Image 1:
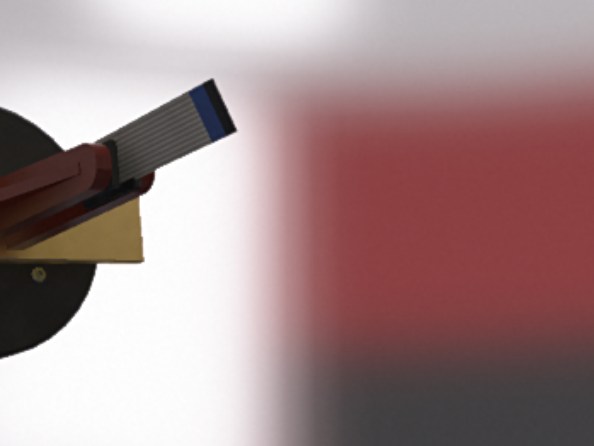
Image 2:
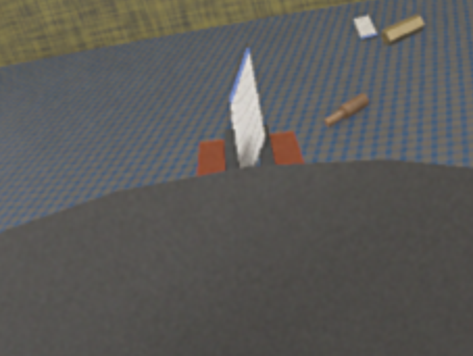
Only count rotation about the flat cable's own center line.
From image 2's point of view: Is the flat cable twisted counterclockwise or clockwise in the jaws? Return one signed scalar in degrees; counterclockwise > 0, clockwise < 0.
-24
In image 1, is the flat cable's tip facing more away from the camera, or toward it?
Toward
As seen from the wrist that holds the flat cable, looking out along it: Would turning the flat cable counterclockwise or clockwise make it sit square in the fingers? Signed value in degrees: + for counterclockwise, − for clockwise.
24
